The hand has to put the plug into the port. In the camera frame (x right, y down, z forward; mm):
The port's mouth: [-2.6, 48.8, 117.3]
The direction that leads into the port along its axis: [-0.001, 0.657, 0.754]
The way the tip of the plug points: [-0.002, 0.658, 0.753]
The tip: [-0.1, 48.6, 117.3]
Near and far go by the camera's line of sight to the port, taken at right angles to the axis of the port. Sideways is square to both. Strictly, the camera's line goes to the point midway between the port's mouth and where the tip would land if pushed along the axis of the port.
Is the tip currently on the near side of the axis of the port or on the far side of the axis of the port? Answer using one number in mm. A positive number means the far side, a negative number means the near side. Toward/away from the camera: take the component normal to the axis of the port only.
0.0
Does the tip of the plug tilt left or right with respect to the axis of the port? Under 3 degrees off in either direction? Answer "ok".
ok
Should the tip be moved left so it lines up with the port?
Yes
